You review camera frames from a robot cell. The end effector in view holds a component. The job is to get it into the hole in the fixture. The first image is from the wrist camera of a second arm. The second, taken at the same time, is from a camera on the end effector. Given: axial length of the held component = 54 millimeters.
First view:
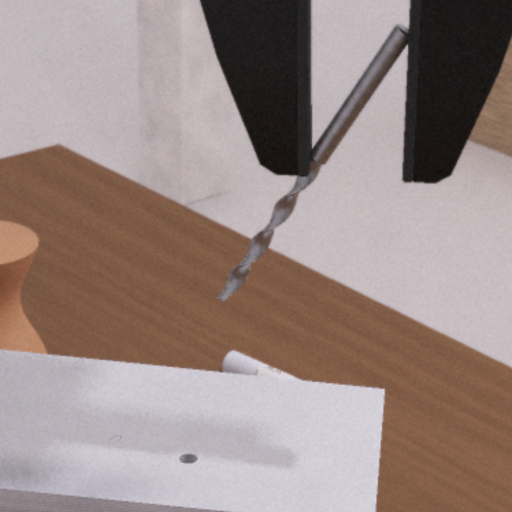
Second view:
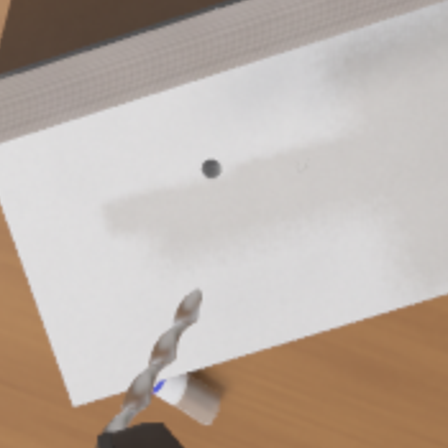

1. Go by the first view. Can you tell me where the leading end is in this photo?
[223, 297]
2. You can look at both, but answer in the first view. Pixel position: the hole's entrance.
[188, 458]
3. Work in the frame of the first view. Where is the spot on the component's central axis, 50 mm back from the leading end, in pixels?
[390, 50]
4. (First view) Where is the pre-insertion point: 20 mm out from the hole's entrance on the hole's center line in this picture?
[188, 364]
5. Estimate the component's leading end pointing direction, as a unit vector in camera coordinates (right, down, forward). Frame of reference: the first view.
[-0.56, 0.64, 0.53]
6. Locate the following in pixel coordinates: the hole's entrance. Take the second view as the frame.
[211, 169]
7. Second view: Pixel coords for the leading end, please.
[197, 297]
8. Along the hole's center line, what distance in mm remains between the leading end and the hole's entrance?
34.1 mm
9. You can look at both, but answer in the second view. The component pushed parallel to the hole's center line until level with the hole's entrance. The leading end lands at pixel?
[176, 176]
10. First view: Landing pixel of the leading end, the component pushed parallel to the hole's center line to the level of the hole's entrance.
[219, 463]
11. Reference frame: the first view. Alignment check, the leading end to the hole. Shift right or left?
left
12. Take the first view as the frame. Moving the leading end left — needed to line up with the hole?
yes
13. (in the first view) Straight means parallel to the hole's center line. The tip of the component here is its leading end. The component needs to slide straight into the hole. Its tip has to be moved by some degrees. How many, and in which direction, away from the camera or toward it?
6 degrees, toward the camera.
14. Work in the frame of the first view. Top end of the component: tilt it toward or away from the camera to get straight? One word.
away
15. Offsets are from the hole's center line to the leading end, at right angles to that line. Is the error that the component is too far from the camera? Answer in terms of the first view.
No
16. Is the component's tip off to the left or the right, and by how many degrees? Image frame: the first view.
The left, 28°
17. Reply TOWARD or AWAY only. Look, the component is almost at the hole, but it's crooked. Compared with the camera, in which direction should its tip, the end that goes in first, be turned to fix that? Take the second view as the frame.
AWAY
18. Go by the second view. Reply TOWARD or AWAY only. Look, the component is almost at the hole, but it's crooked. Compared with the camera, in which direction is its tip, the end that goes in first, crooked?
TOWARD
